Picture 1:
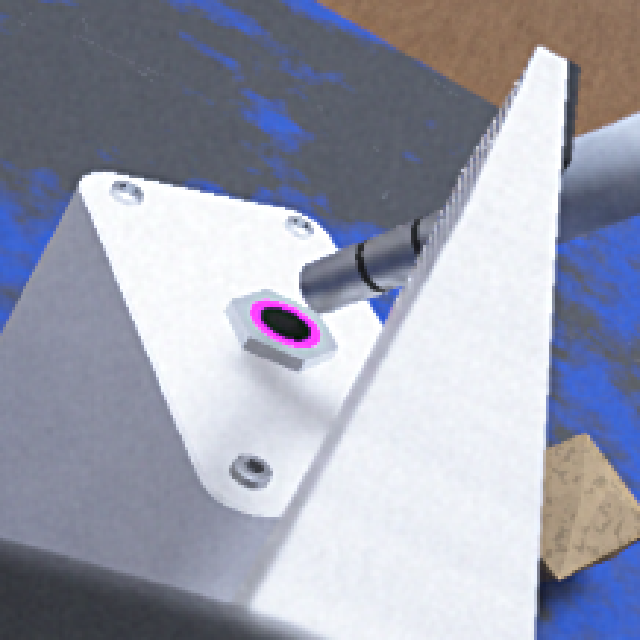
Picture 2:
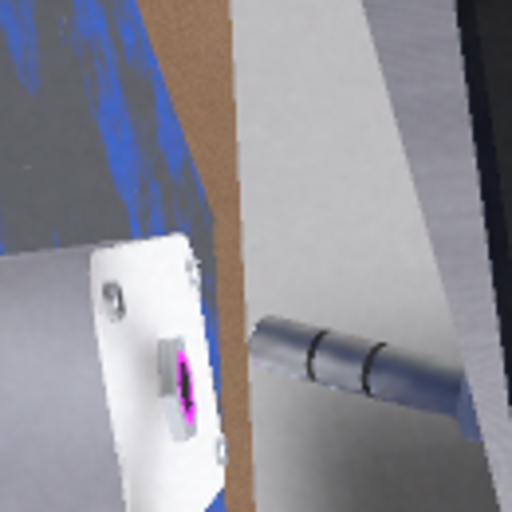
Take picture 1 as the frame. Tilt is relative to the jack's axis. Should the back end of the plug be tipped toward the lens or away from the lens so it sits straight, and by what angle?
Away from the lens, 17°
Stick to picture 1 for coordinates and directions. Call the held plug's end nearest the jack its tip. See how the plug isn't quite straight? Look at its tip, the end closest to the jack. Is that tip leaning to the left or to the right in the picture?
Left
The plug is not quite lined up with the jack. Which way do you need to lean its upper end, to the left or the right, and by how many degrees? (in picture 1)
To the left, 30°
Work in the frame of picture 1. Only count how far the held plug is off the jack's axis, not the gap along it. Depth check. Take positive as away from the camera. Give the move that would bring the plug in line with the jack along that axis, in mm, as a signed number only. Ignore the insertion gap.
+10
